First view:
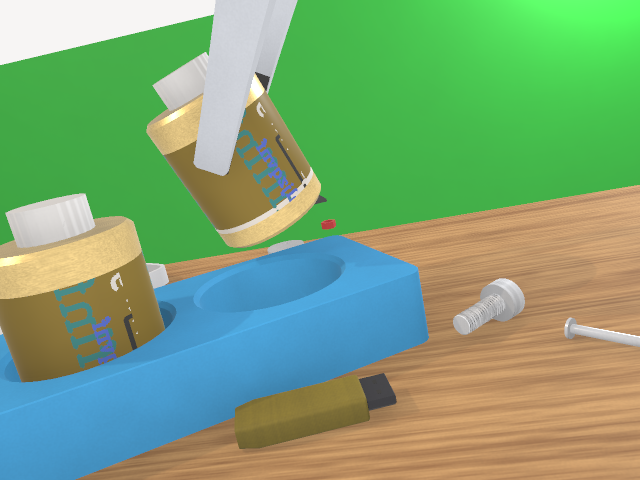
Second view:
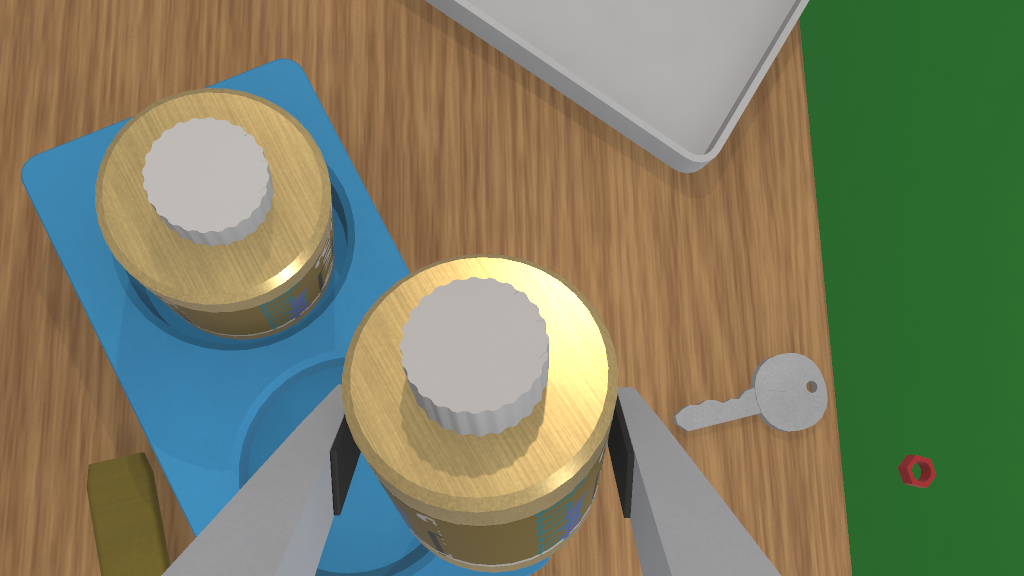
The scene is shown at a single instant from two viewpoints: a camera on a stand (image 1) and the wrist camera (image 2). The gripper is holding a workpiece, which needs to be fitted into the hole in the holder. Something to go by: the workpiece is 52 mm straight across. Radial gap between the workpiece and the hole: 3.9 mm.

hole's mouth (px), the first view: (269, 279)
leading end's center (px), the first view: (274, 215)
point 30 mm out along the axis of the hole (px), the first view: (253, 209)
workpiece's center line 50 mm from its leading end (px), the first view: (214, 122)
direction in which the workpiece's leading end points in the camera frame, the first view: [0.49, 0.78, 0.39]
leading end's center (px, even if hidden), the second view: (495, 466)
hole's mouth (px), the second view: (355, 467)
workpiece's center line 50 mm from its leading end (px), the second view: (483, 395)
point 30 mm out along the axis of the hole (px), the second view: (356, 469)
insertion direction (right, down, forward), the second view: [-0.19, 0.19, 0.96]
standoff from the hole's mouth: 19.0 mm
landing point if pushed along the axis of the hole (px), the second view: (483, 465)
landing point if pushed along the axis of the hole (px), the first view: (283, 253)
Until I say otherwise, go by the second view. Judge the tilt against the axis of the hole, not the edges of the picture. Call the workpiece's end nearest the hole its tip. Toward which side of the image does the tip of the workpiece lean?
Right
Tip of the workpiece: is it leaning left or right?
Right.
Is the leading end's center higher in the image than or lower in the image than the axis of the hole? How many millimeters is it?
higher, 0.5 mm
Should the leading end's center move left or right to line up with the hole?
left
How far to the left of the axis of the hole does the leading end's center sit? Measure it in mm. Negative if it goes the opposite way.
-34.6
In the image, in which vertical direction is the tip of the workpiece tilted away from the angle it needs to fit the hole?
Down
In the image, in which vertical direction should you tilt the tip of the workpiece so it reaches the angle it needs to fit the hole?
Up
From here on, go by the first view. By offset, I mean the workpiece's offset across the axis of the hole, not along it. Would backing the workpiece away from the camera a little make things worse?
Yes
